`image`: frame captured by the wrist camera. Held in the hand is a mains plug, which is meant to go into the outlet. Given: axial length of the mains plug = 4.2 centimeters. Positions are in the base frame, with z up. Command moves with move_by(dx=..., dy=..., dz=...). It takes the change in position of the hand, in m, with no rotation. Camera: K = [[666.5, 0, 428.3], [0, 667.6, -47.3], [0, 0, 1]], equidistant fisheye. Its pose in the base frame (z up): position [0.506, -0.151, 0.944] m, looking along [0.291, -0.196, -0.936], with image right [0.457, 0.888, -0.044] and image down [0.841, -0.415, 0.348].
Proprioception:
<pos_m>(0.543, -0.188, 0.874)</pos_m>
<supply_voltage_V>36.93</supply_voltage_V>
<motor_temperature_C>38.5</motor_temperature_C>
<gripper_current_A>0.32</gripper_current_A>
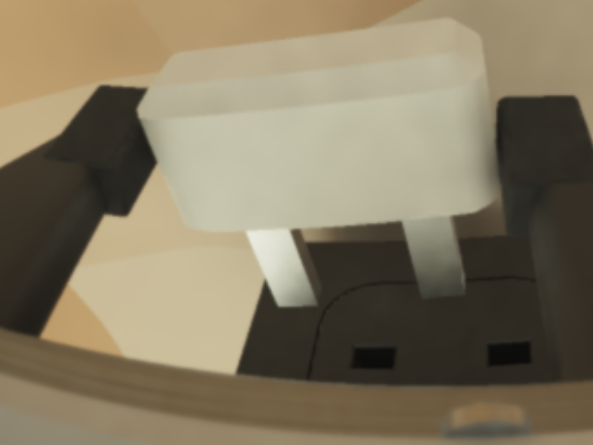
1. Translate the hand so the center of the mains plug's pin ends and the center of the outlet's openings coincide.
move_by(dx=0.017, dy=0.003, dz=0.001)
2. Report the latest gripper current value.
0.32 A
